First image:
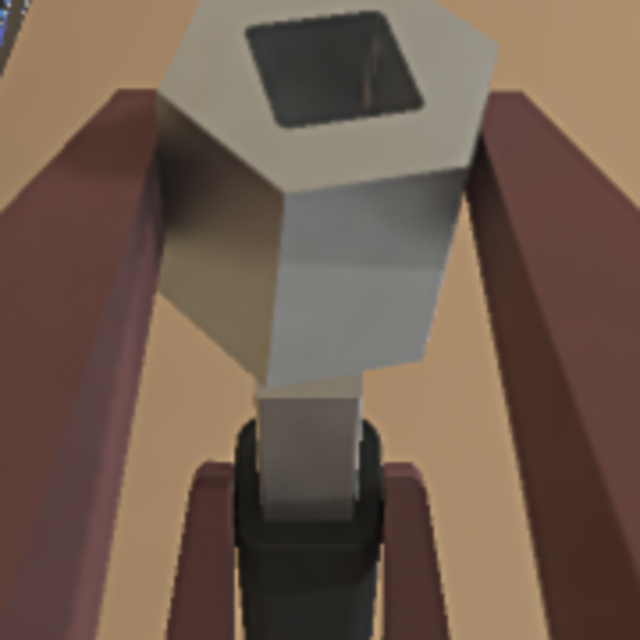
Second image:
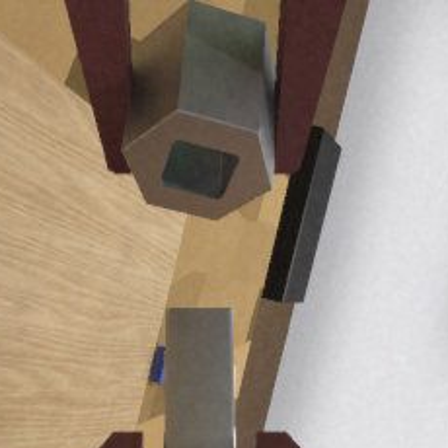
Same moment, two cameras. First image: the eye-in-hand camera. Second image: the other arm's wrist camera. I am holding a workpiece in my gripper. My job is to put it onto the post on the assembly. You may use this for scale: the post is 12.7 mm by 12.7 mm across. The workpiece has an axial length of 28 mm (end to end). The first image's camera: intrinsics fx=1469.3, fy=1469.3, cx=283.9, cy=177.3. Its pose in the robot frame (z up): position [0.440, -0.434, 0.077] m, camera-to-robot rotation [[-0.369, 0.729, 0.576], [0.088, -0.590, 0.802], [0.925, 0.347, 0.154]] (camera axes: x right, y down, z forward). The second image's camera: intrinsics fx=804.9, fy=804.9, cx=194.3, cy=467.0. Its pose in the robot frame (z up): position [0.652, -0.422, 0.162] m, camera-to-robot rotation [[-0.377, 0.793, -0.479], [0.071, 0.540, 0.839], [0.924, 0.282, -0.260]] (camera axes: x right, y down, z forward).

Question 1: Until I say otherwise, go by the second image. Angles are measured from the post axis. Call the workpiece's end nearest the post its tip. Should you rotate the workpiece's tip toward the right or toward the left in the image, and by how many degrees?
Toward the right, 4°
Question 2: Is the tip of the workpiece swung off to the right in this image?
No.
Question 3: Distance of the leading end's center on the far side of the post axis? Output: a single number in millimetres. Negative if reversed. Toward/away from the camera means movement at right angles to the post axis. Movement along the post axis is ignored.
-7.9
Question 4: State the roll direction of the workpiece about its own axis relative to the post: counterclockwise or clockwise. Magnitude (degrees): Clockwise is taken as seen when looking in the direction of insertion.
15 deg counterclockwise
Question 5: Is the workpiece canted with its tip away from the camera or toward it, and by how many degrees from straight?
Tip toward the camera, 4°
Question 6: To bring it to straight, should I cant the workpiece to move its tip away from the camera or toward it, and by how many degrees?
Tip away from the camera, 4°
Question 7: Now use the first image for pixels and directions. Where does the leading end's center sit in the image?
[308, 268]
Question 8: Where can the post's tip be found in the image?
[308, 351]
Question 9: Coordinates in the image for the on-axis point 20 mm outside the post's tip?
[309, 255]
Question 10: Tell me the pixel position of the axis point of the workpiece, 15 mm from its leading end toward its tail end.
[320, 166]
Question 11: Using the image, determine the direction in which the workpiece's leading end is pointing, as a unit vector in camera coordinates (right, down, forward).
[-0.07, 0.67, 0.74]
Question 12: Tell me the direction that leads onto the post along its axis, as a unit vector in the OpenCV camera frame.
[0.01, 0.62, 0.79]
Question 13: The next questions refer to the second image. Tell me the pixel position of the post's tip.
[199, 323]
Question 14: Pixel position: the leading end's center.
[198, 171]
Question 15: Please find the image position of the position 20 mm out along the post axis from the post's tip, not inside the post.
[199, 234]
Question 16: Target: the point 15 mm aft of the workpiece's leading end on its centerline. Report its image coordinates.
[204, 112]
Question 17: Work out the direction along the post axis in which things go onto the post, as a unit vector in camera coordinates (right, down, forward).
[0.00, 0.96, -0.29]
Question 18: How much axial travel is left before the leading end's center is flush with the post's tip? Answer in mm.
29.0 mm
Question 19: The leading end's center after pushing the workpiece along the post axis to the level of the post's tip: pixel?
[199, 304]
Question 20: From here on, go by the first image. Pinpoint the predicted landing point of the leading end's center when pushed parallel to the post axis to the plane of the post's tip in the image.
[307, 410]
